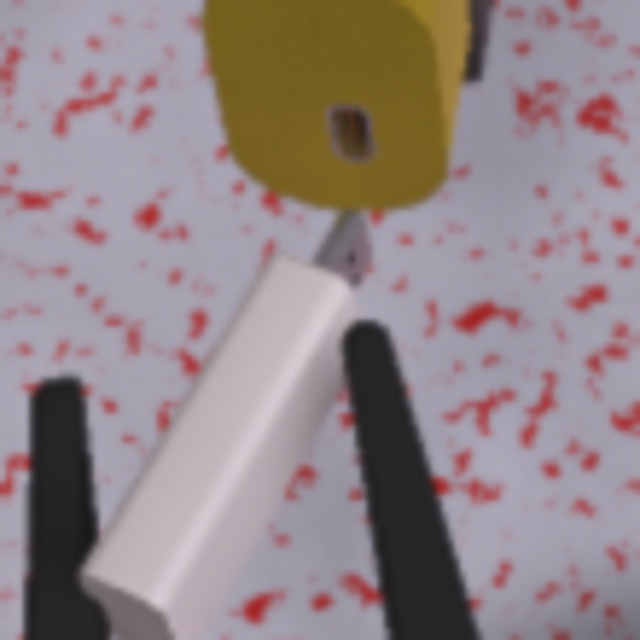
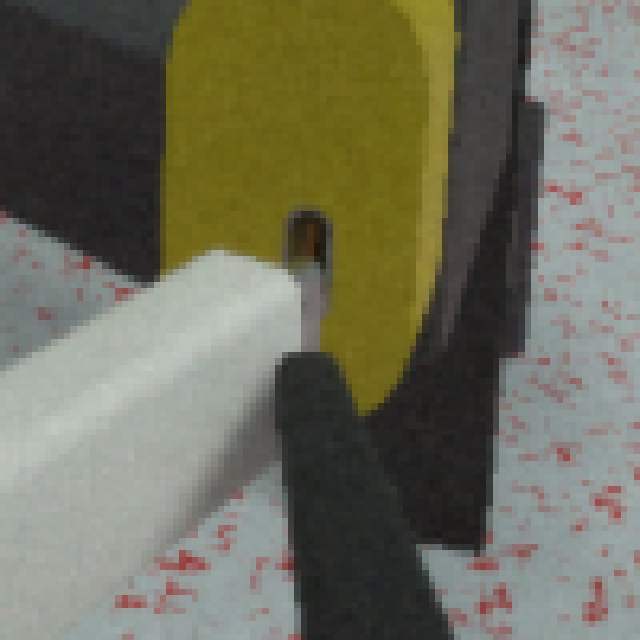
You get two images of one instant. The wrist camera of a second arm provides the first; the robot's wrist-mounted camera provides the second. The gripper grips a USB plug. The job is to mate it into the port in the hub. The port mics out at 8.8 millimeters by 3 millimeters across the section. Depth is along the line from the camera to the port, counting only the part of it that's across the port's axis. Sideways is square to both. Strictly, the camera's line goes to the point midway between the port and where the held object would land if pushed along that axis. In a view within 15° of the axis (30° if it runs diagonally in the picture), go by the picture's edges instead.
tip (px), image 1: (358, 233)
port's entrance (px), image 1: (351, 132)
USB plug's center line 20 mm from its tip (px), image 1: (245, 428)
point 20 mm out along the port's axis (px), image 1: (315, 336)
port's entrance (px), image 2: (307, 265)
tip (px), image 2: (307, 312)
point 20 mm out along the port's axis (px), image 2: (240, 389)
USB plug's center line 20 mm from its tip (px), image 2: (134, 430)
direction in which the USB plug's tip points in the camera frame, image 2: [0.59, -0.20, 0.79]
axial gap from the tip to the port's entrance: 10.8 mm
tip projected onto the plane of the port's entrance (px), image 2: (338, 250)
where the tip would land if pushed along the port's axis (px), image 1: (377, 125)

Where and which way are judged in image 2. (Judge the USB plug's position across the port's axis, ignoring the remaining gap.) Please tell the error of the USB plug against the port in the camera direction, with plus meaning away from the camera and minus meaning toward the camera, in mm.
-2.4 mm

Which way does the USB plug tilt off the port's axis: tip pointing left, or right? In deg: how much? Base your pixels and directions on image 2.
right, 18°

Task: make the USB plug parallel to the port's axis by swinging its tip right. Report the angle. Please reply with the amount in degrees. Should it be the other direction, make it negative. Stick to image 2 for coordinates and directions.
-18

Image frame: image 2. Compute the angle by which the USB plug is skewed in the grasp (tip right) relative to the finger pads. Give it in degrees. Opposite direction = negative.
36

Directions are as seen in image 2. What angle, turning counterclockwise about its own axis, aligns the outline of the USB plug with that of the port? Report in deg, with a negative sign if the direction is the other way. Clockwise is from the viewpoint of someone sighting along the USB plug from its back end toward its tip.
-2

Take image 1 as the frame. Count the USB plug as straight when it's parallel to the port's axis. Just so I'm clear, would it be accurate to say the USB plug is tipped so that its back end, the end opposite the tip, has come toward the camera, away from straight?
No
